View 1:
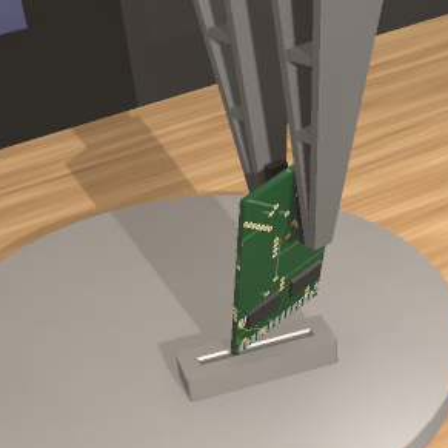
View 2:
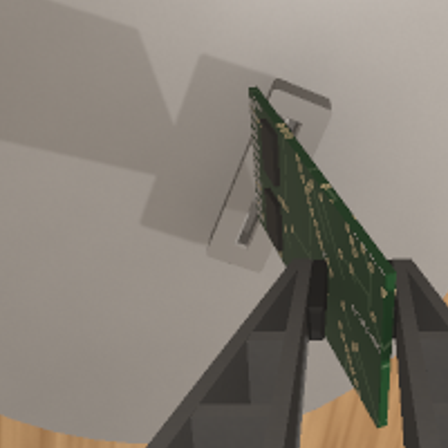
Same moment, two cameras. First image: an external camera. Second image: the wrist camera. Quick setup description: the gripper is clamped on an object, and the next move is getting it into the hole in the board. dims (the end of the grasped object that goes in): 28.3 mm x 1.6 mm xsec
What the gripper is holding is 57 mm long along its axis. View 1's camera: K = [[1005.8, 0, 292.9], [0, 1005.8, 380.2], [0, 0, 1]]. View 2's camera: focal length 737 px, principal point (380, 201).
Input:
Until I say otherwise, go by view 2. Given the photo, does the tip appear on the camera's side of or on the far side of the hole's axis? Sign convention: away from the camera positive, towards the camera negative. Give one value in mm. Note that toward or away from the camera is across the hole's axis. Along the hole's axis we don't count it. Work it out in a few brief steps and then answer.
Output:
View 2: tip at (257, 155), hole at (266, 186)
View 1: tip at (274, 323), hole at (256, 346)
Let g be the gap along the axis, d the offset away from view 2's camera, and s the offset to the right in view 2
s ≈ -2.6 mm
In view 2 it looks -5.7 mm out along the axis: 0.43 g + 0.9 d + 0.02 s = -5.7
In view 1 it looks 5.3 mm out along the axis: 0.79 g - 0.29 d - 0.54 s = 5.3
Solving: g = 2.2 mm, d = -7.3 mm
Answer: -7.3
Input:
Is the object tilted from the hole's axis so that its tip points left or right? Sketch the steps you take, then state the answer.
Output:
Tip at (257, 155)
50 mm back along its center line: (364, 322)
If it were straight, that would be at (236, 303)
The difference has a component of 132.2 px right
At about 7.43 px/mm, that's 132.2 / 7.43 = 17.8 mm
Its back end leans asin(17.8 / 50) = 21° that way, so its tip points left
Answer: Left
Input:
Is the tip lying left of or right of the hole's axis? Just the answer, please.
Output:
Left
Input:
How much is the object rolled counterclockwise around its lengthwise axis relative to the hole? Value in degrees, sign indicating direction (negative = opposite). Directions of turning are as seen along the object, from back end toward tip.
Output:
25
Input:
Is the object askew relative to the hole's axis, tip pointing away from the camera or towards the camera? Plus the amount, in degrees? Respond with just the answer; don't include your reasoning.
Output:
Towards, 4°
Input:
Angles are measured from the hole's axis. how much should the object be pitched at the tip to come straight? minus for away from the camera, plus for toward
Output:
-4°
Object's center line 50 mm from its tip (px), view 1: (291, 190)
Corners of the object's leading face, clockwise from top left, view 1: (230, 352), (312, 291), (316, 295), (234, 356)
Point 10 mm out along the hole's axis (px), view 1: (252, 313)
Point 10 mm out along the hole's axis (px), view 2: (264, 209)
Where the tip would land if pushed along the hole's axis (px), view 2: (257, 150)
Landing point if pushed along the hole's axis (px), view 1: (275, 330)
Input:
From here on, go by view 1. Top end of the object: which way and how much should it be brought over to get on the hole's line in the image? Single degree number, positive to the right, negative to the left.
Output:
-7°
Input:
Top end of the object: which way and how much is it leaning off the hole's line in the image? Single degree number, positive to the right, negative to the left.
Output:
7°
